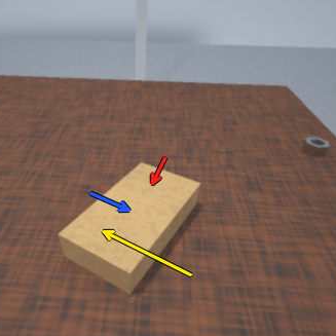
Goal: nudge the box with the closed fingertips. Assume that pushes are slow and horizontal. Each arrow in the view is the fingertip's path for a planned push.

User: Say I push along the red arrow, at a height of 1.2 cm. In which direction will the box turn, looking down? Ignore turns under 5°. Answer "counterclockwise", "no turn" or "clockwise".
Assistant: no turn

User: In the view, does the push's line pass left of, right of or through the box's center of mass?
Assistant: Through it

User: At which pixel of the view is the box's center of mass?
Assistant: (136, 217)
